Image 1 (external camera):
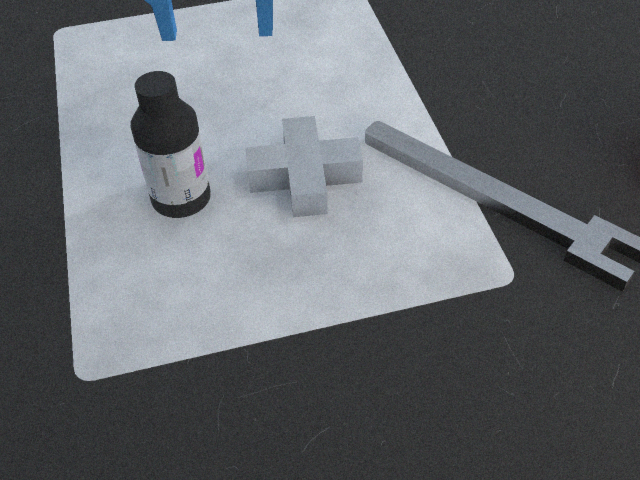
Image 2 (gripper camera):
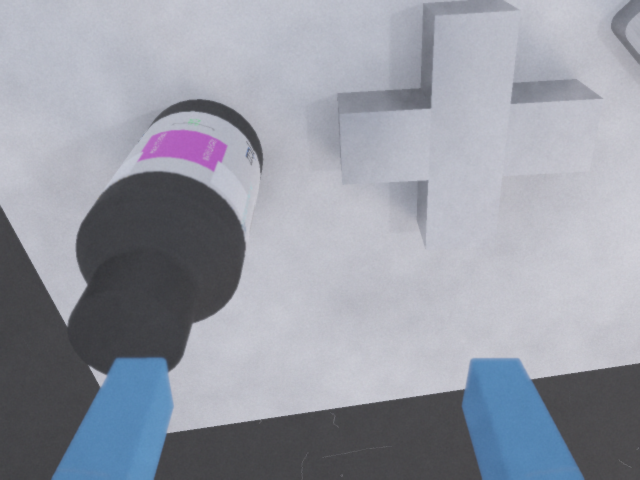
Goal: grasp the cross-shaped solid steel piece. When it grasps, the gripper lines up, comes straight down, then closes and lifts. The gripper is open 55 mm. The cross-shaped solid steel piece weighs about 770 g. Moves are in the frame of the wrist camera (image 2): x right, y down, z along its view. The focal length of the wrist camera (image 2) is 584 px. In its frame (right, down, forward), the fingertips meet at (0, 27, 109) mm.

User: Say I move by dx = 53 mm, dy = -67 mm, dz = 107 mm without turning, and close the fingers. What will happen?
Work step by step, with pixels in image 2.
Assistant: Open fingertips: (388, 131) and (537, 131)
Their height above the table: 14 mm
Way in: a finger hits the cross-shaped solid steel piece at (388, 158).
Answer: A finger hits the cross-shaped solid steel piece on the way in.

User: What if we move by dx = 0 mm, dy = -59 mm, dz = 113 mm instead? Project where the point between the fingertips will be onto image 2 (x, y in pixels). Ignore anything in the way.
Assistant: (319, 155)

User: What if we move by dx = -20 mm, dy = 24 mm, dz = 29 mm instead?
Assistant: (235, 453)
